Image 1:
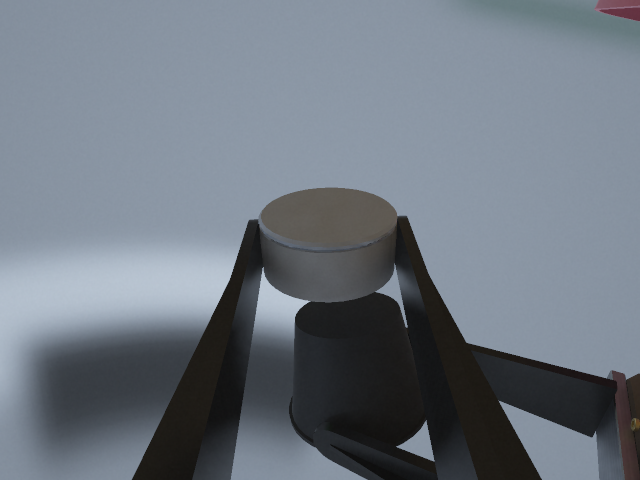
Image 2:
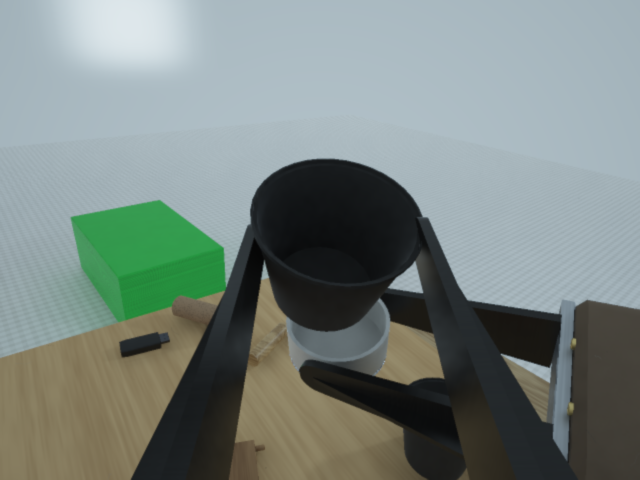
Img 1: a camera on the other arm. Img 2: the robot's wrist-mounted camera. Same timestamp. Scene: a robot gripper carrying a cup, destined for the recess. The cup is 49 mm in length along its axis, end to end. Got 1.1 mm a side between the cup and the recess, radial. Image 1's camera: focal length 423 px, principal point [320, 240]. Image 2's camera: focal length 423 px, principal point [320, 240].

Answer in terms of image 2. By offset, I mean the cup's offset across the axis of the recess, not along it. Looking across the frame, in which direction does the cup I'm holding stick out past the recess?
To the left.

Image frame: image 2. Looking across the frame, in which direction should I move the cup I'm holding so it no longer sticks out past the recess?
To the right.

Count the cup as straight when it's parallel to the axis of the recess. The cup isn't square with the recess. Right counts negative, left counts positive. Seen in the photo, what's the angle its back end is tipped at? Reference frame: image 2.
-8°

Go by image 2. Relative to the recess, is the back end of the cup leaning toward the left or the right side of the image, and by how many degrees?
Toward the right side, 8 degrees

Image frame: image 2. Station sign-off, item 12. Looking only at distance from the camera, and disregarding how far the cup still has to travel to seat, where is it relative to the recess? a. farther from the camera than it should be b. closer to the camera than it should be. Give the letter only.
b

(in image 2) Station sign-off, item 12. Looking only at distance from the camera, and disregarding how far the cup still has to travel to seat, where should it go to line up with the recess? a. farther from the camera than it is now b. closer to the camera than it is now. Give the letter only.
a

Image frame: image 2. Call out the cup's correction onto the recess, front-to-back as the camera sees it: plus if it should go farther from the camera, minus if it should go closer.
+5.3 mm

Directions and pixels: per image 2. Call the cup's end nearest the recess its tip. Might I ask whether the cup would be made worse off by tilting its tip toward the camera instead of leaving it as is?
No
